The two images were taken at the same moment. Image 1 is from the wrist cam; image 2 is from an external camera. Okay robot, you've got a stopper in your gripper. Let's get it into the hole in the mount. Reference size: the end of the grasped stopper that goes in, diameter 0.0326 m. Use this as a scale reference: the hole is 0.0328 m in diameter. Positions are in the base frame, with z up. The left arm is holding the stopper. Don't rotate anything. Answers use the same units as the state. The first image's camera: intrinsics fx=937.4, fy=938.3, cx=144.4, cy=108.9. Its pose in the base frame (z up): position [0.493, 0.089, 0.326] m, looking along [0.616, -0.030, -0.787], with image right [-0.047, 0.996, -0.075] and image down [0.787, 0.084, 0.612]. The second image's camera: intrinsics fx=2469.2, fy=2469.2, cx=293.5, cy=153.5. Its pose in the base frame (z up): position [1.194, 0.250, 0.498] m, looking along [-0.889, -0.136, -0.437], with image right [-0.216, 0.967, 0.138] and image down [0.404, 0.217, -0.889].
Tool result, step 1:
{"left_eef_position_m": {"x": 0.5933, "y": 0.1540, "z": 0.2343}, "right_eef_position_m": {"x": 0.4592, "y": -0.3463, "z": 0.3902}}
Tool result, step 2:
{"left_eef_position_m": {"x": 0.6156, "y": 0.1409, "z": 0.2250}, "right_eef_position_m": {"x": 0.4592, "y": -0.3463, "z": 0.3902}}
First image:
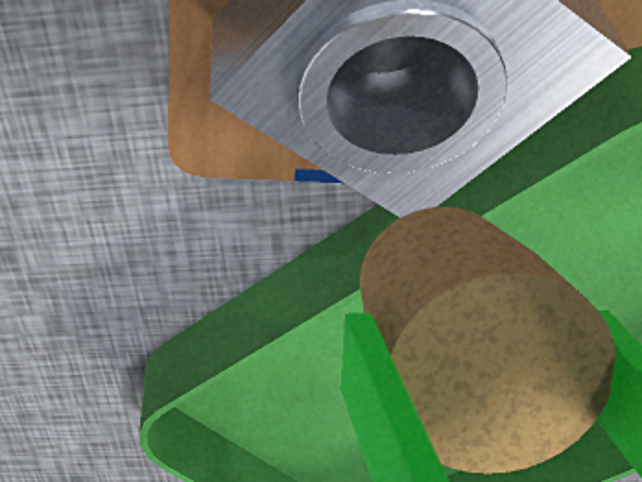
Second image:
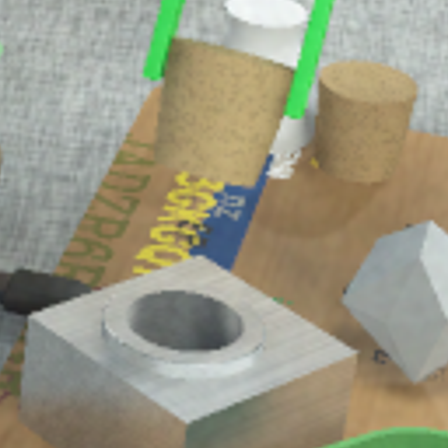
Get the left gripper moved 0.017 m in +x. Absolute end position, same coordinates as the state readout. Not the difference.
{"x": 0.6326, "y": 0.1409, "z": 0.2250}

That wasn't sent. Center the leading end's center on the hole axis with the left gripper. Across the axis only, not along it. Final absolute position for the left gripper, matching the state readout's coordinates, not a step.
{"x": 0.6111, "y": 0.1404, "z": 0.2250}
